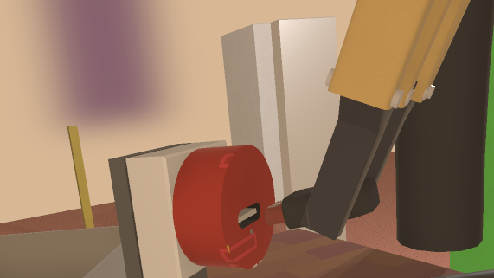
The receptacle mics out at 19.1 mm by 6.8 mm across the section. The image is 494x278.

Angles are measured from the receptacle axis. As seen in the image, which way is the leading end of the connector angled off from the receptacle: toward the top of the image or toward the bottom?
bottom

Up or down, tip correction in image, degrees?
Up 11°

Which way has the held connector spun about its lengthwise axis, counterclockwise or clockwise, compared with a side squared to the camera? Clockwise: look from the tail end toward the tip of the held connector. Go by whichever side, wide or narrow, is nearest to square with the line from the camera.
Counterclockwise

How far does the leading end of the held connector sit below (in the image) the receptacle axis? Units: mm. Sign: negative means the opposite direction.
-0.8

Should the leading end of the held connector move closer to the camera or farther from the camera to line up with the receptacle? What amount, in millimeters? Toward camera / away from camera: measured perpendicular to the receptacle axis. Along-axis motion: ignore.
Closer, 2.6 mm

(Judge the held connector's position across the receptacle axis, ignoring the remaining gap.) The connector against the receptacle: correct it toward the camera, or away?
toward the camera

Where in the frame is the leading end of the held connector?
(273,213)

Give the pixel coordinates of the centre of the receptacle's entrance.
(249,215)

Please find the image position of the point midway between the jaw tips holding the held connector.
(334,218)

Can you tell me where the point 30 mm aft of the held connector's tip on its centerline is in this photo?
(355,197)

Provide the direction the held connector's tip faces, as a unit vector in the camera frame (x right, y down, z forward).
[-0.84, 0.16, 0.51]

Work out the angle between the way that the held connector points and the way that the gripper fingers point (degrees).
56°

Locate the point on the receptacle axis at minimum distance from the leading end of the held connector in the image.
(270,215)

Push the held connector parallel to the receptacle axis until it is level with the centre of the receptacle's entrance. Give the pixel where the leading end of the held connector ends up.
(252,212)
